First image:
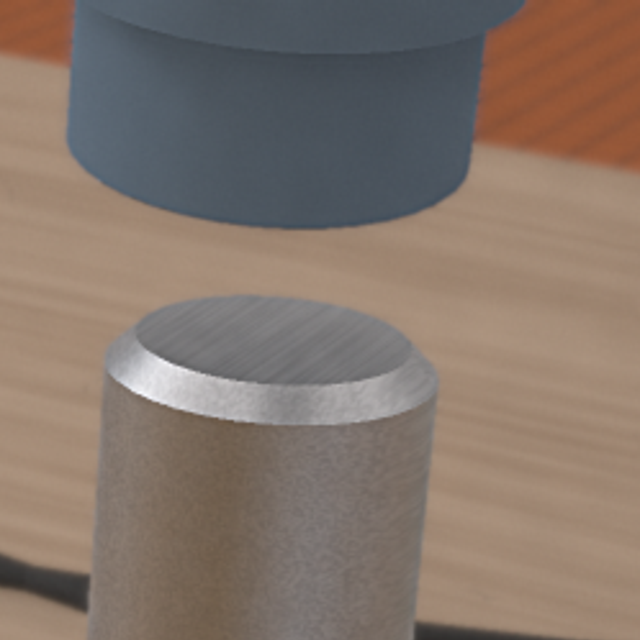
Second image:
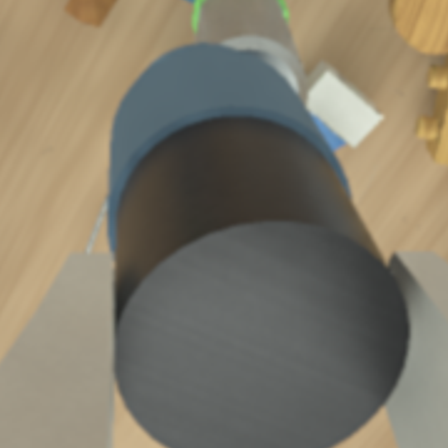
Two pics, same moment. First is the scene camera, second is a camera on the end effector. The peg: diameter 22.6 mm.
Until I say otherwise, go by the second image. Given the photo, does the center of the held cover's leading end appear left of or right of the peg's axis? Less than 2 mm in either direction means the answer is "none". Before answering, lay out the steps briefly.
Leading end at (203,118), peg at (249,96)
Gap along the axis ≈ 10.6 mm
Pushed straight on, it lands at (204,99)
Its miss has a component of 45.1 px left
Scale that way ≈ 5.32 px/mm
Offset = 45.1 / 5.32 = 8.5 mm
So: left

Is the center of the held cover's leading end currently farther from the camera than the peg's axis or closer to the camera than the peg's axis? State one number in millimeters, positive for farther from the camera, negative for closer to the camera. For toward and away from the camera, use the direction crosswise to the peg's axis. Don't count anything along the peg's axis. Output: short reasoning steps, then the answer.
The second image: leading end at (203,118), peg at (249,96)
The first image: leading end at (266,151), peg at (273,338)
Let g be the gap along the axis, d the offset away from the second image's camera, and s the offset to the right in the second image
s ≈ -8.5 mm
In the second image it looks 2.9 mm out along the axis: 0.31 g + 0.95 d + 0.08 s = 2.9
In the first image it looks 12.7 mm out along the axis: 0.95 g - 0.05 d - 0.32 s = 12.7
Solving: g = 10.5 mm, d = 0.3 mm
So: +0.3
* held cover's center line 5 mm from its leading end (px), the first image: (273,82)
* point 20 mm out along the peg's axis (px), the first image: (297,48)
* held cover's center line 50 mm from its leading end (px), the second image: (238,251)
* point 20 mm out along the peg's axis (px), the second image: (253,133)
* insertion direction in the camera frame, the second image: [0.10, -0.44, 0.89]
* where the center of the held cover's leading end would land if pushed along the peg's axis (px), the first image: (255,298)
